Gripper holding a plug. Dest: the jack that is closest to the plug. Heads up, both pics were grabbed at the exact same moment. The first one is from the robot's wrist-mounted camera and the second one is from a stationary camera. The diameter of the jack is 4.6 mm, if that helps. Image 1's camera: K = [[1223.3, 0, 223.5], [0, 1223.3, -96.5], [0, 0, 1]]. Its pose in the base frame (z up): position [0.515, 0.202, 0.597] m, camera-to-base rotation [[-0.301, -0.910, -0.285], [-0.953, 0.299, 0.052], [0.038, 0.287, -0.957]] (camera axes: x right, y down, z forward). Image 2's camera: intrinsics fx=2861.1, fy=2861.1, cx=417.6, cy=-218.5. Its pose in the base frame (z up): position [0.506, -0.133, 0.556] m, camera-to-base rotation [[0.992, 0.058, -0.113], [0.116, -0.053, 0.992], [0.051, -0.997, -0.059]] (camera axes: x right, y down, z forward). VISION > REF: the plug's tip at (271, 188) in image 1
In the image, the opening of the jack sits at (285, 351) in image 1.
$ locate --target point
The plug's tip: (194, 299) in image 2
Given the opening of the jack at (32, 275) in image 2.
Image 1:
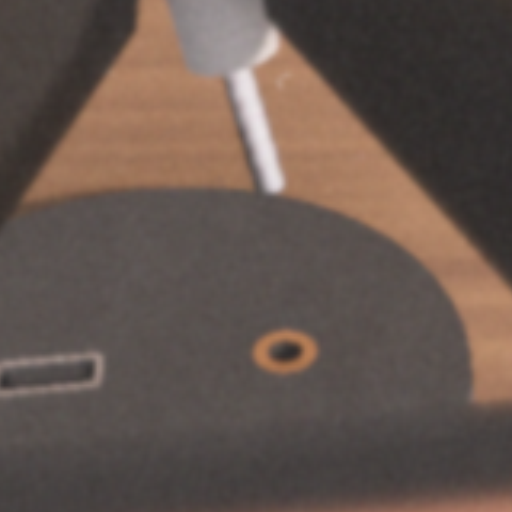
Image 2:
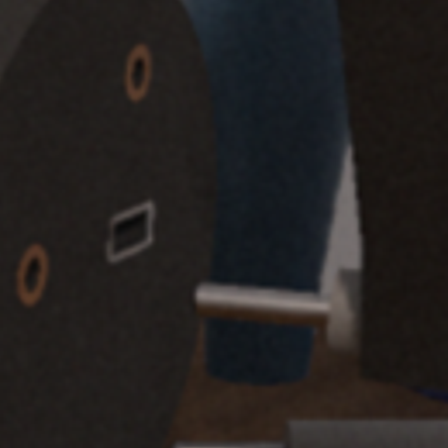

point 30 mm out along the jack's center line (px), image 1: (267, 132)
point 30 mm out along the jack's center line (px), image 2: (250, 305)
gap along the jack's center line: 23 mm
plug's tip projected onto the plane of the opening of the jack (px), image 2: (32, 276)
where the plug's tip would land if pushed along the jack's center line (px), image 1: (285, 350)
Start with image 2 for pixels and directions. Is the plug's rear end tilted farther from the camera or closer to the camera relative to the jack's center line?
farther
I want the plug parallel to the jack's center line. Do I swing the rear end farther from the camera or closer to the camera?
closer
